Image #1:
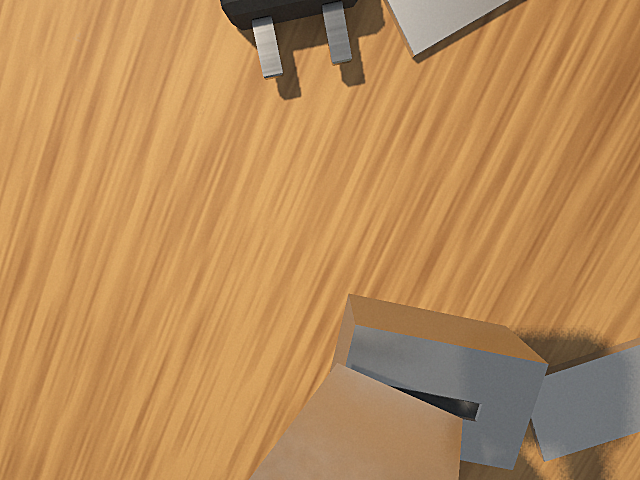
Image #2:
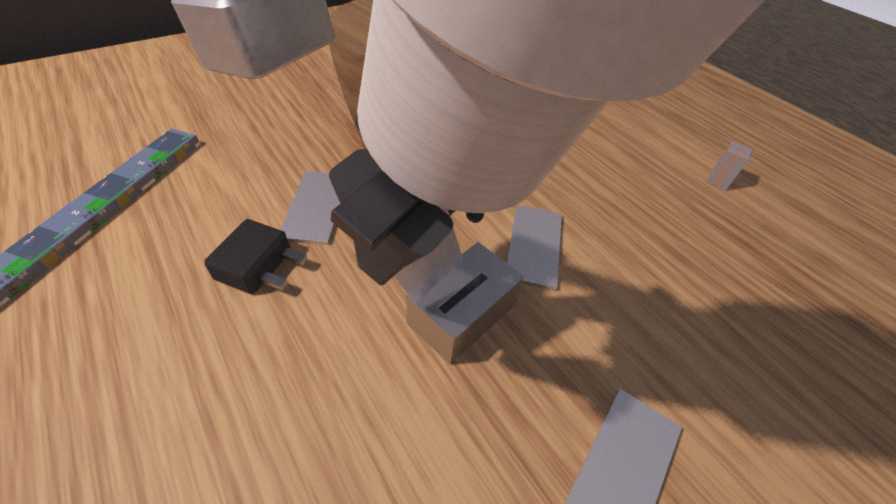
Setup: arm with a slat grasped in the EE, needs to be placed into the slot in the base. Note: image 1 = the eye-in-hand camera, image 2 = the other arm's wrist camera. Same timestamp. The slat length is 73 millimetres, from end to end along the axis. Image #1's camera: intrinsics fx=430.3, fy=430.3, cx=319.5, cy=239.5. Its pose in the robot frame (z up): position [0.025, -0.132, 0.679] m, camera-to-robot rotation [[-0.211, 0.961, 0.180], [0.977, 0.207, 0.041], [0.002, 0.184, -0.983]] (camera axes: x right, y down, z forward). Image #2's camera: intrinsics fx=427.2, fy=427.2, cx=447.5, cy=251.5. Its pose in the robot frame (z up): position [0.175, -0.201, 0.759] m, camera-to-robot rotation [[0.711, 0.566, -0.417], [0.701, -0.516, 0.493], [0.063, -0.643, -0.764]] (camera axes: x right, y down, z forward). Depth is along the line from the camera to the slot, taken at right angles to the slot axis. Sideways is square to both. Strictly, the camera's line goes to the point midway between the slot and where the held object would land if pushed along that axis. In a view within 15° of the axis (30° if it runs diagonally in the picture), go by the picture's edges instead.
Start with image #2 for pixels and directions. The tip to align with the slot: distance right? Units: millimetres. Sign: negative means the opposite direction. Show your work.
Tip at (437, 278), slot at (463, 291)
Gap along the axis ≈ 16.6 mm
Pushed straight in, it lands at (435, 296)
Its miss has a component of 27.4 px left
Scale that way ≈ 1.74 px/mm
Offset = 27.4 / 1.74 = 15.7 mm
Answer: 15.7
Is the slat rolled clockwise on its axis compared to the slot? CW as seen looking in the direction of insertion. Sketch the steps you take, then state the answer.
Across its tip, its midline runs from (412, 301) to (460, 257)
Matched to the slot, that would run from (414, 302) to (459, 255)
So it's rolled about 4° clockwise
Answer: yes
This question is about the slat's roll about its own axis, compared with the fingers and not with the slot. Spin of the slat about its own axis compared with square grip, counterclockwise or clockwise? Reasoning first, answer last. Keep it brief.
Across its tip, its midline runs from (412, 301) to (460, 257)
Square in the fingers, that would run from (418, 305) to (455, 252)
So it's rolled about 13° clockwise
Answer: clockwise
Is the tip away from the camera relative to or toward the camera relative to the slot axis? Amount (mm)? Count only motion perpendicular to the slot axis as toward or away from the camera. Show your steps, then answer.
Image #2: tip at (437, 278), slot at (463, 291)
Image #1: tip at (395, 396), slot at (422, 401)
Let g be the gap along the axis, d the offset away from image #2's camera, and s the offset to the right in image #2
s ≈ -15.8 mm
In image #2 it looks 4.6 mm out along the axis: 0.58 g + 0.82 d + 0.04 s = 4.6
In image #1 it looks -6.2 mm across the axis (right is positive): 1.0 d + 0.06 s = -6.2
Solving: g = 16.4 mm, d = -5.3 mm
Answer: toward, 5.3 mm
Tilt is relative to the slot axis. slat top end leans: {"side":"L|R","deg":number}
{"side":"L","deg":11}
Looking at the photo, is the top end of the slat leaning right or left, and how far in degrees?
Left, 11°
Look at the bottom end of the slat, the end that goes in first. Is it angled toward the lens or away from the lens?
away
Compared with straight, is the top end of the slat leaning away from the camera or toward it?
Toward
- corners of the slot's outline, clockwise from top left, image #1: (367, 382), (480, 405), (475, 420), (363, 398)
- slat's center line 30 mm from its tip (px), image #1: (368, 465)
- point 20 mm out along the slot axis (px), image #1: (439, 442)
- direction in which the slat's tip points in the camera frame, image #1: [0.34, -0.14, 0.93]
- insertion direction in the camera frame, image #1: [0.00, -0.18, 0.98]
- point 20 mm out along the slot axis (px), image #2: (467, 270)
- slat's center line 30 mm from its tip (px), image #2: (425, 257)
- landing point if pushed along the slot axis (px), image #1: (385, 367)
